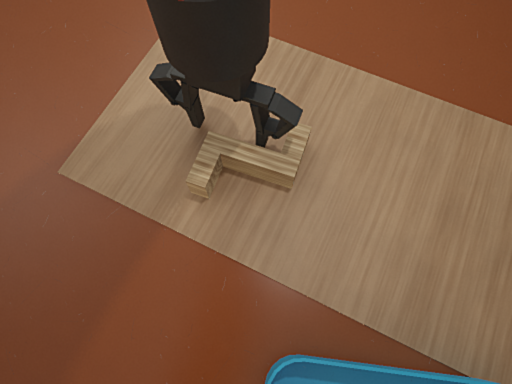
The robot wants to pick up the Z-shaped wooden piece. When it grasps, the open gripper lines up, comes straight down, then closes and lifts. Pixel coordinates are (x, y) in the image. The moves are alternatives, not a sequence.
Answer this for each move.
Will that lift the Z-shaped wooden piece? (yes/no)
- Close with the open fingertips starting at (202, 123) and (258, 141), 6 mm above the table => no
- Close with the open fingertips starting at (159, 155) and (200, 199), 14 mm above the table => no
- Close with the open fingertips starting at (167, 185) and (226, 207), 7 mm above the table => yes
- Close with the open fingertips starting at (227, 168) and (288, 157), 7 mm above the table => no
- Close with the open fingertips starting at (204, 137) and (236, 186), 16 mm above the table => yes
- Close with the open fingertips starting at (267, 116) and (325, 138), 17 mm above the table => yes
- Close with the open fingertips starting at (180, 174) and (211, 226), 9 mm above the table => no
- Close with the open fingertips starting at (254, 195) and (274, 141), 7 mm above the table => yes
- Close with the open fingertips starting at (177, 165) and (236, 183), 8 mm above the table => yes
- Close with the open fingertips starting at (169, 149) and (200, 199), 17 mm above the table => no
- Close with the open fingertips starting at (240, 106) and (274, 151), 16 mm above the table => no
